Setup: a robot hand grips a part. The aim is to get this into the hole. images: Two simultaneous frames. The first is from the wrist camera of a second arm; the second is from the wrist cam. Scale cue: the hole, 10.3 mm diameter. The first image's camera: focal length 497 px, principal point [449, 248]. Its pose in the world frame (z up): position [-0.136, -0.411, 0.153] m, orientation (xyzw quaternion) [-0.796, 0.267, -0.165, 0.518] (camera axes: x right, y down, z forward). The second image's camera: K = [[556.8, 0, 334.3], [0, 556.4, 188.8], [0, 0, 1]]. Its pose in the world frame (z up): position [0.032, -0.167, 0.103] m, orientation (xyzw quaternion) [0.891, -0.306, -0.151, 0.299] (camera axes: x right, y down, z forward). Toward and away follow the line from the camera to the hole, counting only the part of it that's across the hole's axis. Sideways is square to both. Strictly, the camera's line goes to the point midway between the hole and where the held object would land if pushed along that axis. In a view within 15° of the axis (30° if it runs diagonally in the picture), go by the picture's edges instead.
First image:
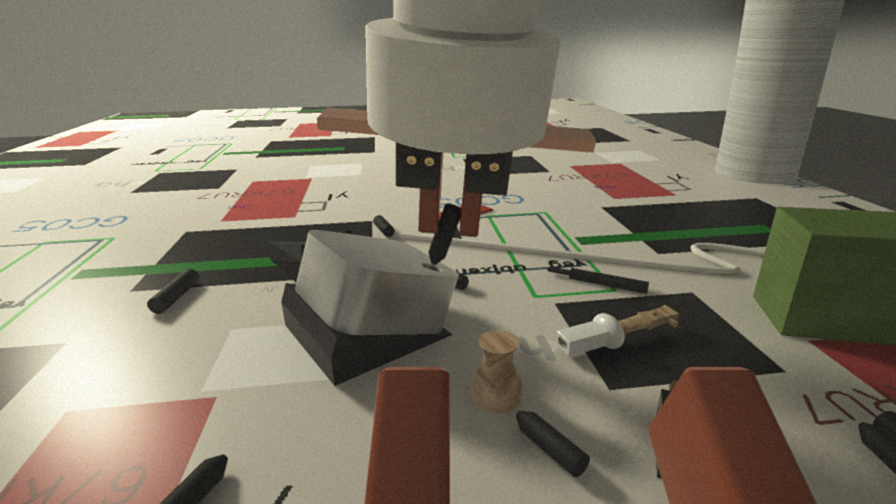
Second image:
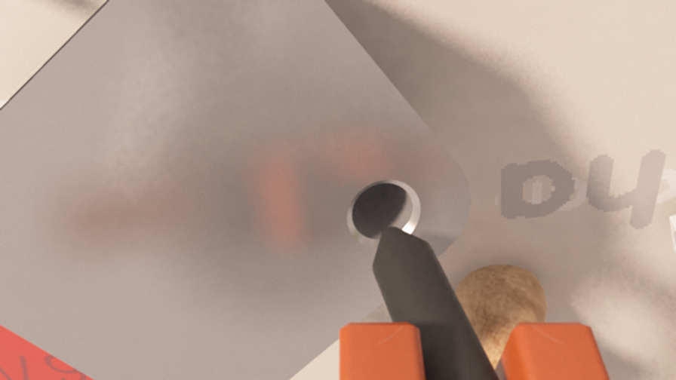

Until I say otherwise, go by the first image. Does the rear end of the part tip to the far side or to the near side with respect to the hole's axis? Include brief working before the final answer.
If it were straight, the part would be seen about 77° from end-on
It's seen about 61° from end-on
Its rear end leans 77 - 61 = 16° to the near side, so its leading end points to the far side
Answer: near side
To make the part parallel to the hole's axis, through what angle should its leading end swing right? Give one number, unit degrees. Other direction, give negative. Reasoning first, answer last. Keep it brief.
Leading end at [433, 263]
30 mm back along its center line: [451, 214]
If it were straight, that would be at [449, 208]
The difference has a component of 3.3 px right
At about 1.97 px/mm, that's 3.3 / 1.97 = 1.7 mm
Its rear end leans asin(1.7 / 30) = 3° that way, so its leading end points left
Answer: 3
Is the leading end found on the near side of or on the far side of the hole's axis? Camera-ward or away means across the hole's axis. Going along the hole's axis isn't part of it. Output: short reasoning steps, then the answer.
The first image: leading end at [433, 263], hole at [431, 267]
The second image: leading end at [390, 233], hole at [384, 214]
Let g be the gap along the axis, d the offset away from the first image's camera, and s the offset to the right in the first image
s ≈ 0.3 mm
In the first image it looks 2.3 mm out along the axis: 0.97 g + 0.23 d = 2.3
In the second image it looks 3.0 mm out along the axis: 0.53 g - 0.74 d + 0.42 s = 3.0
Solving: g = 2.8 mm, d = -1.9 mm
Answer: near side
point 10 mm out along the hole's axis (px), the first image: [437, 249]
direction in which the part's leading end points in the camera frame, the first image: [-0.31, 0.83, 0.46]
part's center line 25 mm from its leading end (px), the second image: [453, 374]
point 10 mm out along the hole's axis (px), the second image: [403, 246]
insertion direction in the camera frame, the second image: [-0.20, -0.41, 0.89]
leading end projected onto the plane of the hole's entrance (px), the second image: [385, 225]
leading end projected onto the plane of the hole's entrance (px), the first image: [432, 268]
